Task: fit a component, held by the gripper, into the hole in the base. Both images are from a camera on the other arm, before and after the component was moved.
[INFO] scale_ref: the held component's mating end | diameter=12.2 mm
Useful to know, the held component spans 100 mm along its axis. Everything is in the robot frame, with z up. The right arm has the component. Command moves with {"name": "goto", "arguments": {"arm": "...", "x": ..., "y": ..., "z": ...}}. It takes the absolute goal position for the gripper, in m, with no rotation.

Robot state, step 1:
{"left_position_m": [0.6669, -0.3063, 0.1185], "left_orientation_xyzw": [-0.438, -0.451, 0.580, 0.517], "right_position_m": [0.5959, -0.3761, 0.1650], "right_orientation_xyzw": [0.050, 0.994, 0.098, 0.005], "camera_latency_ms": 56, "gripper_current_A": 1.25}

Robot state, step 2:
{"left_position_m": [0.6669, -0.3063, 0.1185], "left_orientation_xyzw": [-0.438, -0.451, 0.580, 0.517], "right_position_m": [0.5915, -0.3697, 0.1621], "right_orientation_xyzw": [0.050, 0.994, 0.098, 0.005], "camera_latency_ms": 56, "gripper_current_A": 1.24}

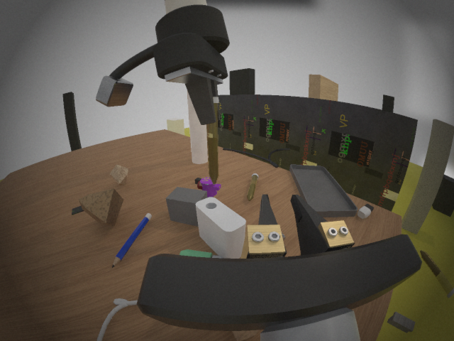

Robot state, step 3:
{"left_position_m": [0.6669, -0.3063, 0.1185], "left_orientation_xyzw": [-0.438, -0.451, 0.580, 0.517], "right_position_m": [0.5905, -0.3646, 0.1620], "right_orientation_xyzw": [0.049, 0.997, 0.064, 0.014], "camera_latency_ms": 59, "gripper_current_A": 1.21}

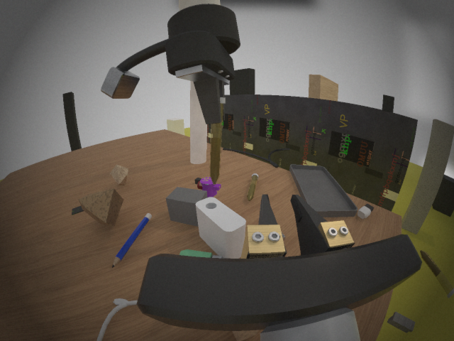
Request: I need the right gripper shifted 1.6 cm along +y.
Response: {"name": "goto", "arguments": {"arm": "right", "x": 0.5905, "y": -0.3486, "z": 0.1620}}

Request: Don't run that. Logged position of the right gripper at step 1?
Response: [0.5959, -0.3761, 0.1650]

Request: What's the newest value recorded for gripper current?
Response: 1.21 A
